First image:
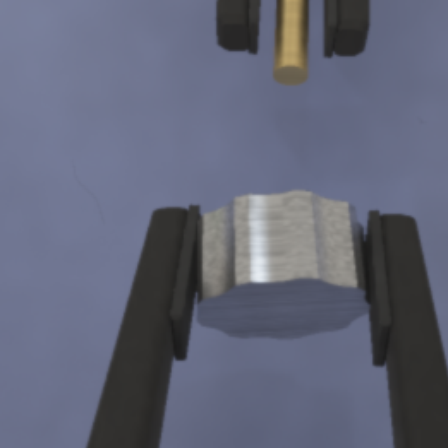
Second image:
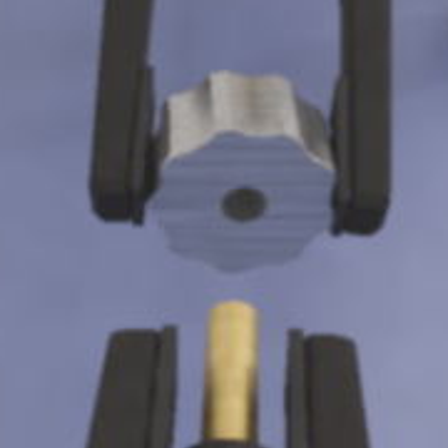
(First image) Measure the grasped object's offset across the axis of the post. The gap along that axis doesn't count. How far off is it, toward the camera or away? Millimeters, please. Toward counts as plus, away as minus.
-4 mm
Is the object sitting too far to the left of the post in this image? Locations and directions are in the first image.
Yes
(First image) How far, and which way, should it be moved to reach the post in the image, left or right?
1 mm right
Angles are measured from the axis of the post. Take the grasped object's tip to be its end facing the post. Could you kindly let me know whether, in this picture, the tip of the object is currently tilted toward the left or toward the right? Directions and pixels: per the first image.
The tip is tilted toward the left.
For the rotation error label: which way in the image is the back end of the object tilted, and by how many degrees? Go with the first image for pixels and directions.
Right, 4.7°
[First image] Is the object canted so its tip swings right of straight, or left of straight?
Left
